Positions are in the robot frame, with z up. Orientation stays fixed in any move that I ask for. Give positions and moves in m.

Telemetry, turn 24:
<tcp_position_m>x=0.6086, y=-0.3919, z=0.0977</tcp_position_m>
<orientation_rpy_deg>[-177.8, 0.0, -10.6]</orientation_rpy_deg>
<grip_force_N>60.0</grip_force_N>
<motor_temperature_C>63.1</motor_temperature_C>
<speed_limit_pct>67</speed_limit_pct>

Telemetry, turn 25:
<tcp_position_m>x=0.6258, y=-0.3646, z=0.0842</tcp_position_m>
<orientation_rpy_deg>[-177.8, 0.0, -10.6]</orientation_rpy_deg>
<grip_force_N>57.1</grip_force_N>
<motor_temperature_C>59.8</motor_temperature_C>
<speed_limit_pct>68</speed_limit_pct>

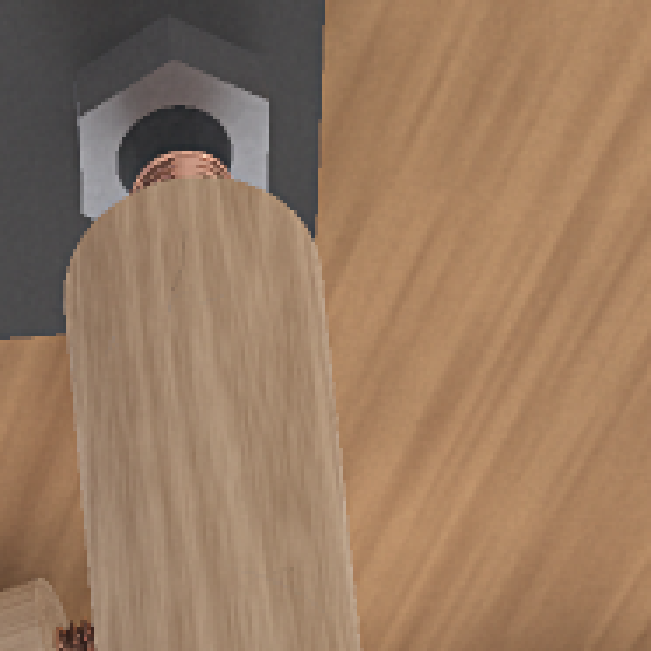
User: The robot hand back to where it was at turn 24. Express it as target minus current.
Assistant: x=-0.0172, y=-0.0273, z=0.0135
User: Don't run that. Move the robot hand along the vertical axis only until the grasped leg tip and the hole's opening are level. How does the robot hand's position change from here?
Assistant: x=0.0000, y=0.0000, z=-0.0069
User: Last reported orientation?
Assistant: [-177.8, 0.0, -10.6]
